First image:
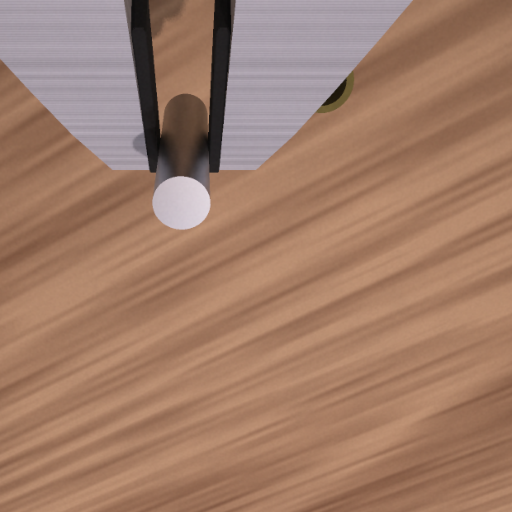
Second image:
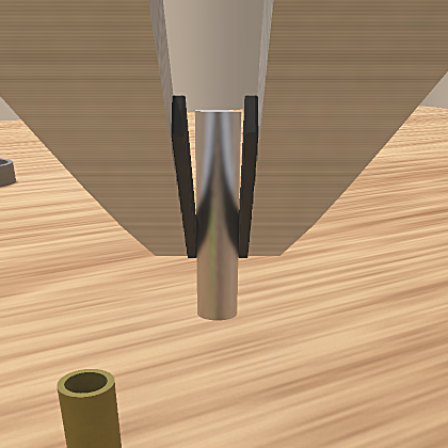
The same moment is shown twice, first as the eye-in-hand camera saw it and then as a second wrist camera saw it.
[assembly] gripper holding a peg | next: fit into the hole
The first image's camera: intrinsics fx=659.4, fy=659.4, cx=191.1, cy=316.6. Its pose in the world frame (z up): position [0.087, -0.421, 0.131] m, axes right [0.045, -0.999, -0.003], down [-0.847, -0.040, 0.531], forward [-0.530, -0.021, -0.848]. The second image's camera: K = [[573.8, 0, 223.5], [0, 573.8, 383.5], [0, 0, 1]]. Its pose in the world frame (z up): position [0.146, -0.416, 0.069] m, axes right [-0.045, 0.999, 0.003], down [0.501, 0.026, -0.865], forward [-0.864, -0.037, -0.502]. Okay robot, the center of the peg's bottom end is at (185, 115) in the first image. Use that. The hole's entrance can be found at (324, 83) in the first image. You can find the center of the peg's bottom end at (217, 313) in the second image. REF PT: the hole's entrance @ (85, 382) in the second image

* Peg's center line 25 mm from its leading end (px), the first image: (182, 185)
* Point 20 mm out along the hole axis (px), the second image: (70, 268)
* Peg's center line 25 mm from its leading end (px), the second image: (217, 147)
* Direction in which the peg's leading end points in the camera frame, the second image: [-0.01, 0.89, 0.45]
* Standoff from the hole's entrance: 11.8 mm
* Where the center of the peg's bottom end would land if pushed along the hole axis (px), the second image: (217, 376)
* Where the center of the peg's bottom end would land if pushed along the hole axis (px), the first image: (186, 96)

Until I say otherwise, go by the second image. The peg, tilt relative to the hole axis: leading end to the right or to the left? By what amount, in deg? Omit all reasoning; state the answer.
Left, 1°

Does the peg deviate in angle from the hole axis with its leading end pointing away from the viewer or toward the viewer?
Toward

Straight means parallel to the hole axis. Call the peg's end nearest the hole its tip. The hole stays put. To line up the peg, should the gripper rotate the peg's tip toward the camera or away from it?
Rotate the tip 3° away from the camera.

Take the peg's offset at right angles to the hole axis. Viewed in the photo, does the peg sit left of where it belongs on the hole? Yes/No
No

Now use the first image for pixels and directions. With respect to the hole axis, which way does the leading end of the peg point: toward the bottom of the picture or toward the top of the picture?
Up

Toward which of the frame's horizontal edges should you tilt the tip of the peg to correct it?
Toward the bottom edge
